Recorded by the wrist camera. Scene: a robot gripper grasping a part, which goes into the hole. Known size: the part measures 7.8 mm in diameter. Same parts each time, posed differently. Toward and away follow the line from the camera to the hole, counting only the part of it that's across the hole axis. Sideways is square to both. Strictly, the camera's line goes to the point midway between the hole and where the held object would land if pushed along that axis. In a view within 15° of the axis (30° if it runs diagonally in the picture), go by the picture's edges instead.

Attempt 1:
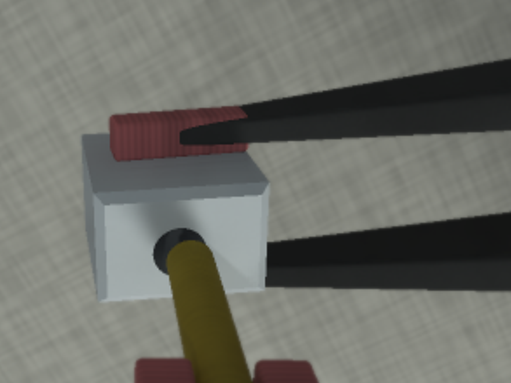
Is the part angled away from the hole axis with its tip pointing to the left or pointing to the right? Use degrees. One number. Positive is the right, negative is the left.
4
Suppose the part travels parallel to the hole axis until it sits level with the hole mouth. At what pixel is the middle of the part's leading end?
[188, 257]
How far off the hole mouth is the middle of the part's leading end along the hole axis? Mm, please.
1.5 mm

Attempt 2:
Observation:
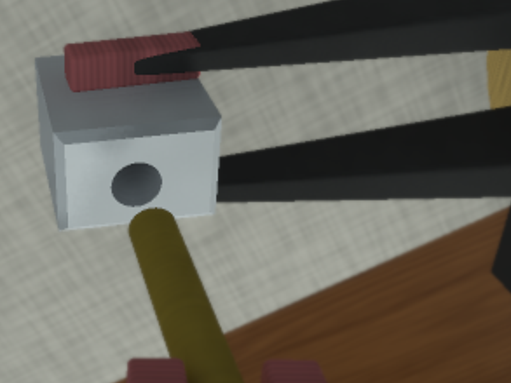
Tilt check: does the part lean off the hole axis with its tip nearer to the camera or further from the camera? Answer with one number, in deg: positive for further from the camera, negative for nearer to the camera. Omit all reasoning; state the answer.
0
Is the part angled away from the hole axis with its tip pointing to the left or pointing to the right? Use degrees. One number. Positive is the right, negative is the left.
0
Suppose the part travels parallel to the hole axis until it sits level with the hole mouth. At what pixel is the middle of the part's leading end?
[135, 185]
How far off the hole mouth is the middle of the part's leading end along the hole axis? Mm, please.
13.1 mm
